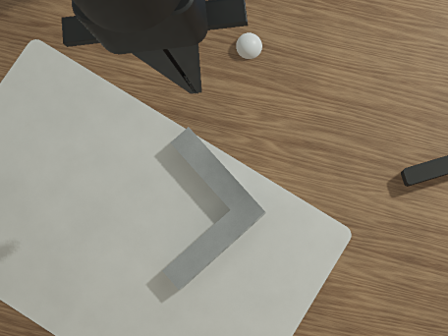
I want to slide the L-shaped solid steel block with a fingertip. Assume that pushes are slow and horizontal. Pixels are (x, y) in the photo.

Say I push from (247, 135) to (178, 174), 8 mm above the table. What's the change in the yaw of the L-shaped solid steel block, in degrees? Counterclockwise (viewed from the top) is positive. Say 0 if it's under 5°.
30
